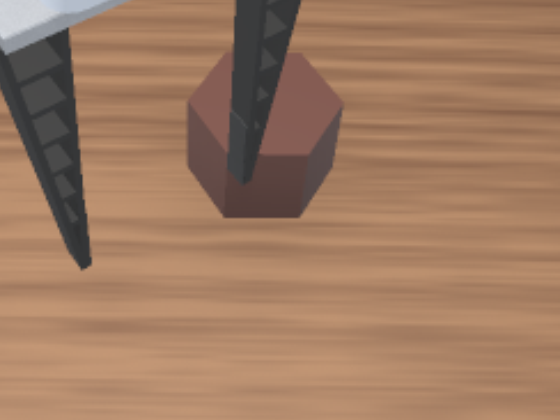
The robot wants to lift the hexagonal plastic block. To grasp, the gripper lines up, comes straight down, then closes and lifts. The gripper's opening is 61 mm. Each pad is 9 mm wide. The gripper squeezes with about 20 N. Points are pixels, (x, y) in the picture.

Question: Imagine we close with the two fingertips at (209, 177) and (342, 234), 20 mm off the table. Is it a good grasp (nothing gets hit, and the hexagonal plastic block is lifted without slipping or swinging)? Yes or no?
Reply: No
